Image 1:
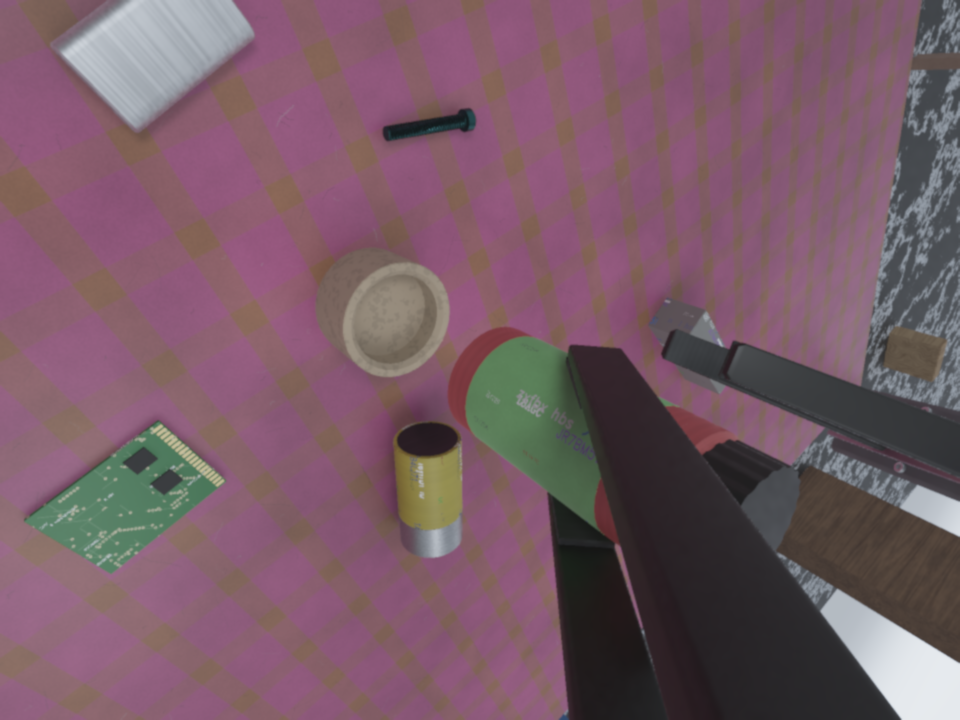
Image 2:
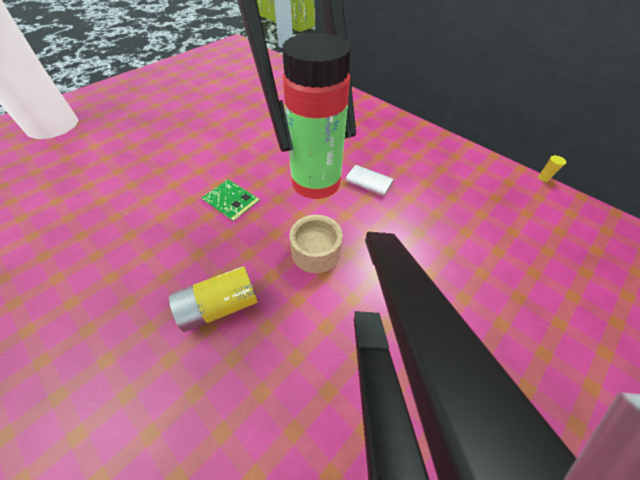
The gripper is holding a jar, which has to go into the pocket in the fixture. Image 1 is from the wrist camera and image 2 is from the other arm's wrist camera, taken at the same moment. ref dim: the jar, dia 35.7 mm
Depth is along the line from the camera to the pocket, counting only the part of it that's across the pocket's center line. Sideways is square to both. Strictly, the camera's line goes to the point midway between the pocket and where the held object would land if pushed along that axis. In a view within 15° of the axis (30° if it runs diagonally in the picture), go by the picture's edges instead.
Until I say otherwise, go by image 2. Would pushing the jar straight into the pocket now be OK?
Yes. It's lined up and straight, so guide it straight in.
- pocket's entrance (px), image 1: [399, 321]
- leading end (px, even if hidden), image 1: [490, 377]
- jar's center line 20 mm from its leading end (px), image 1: [531, 402]
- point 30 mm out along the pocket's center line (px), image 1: [440, 346]
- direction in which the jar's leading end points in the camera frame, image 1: [-0.59, -0.35, 0.73]
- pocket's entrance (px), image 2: [316, 234]
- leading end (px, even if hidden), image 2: [316, 183]
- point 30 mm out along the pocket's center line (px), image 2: [316, 212]
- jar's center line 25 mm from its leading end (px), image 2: [316, 155]
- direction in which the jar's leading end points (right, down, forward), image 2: [-0.01, 0.58, 0.81]
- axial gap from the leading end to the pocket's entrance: 60.8 mm
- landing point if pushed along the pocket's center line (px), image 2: [316, 234]
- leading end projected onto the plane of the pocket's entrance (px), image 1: [399, 321]
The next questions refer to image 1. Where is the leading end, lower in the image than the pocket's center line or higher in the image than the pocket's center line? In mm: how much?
0.0 mm
